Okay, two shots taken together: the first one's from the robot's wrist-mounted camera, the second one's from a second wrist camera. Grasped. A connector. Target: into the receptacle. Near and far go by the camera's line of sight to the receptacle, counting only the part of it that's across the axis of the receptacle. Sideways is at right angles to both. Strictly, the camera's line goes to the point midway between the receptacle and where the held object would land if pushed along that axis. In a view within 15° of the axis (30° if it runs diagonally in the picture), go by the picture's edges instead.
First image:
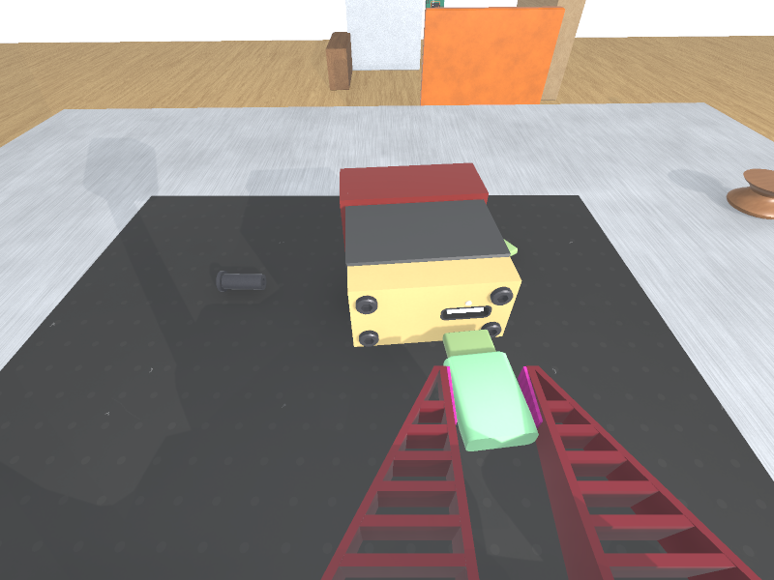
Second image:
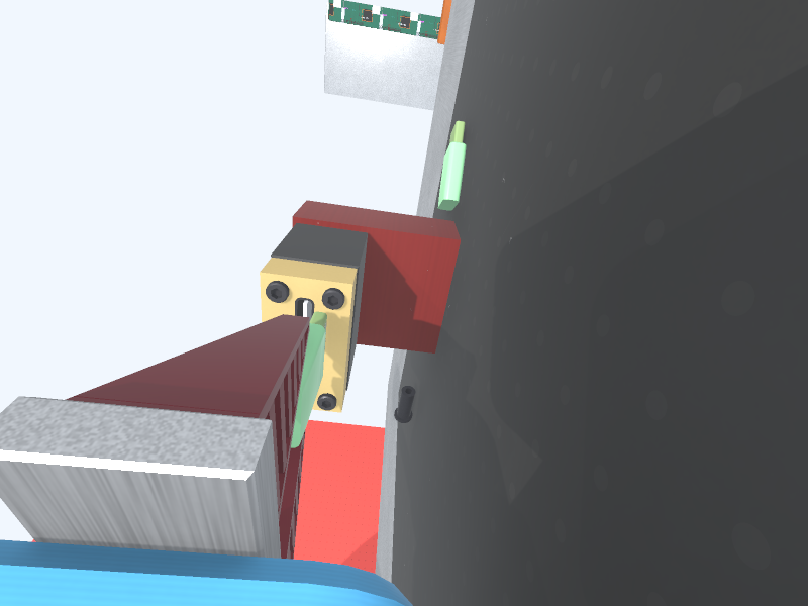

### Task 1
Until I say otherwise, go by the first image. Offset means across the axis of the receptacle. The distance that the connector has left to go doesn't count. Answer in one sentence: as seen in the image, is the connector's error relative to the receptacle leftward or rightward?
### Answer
Its error is leftward.

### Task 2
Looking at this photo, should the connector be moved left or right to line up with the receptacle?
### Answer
It should be moved right.

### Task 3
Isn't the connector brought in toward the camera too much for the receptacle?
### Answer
No

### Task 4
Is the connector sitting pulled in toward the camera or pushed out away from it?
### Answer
Pushed out away from the camera, 5.3 mm.

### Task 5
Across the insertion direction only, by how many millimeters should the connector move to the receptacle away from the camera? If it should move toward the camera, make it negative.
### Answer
-5.3 mm

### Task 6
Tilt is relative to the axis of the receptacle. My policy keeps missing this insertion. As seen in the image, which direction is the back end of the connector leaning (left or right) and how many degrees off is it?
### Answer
Right, 2 degrees
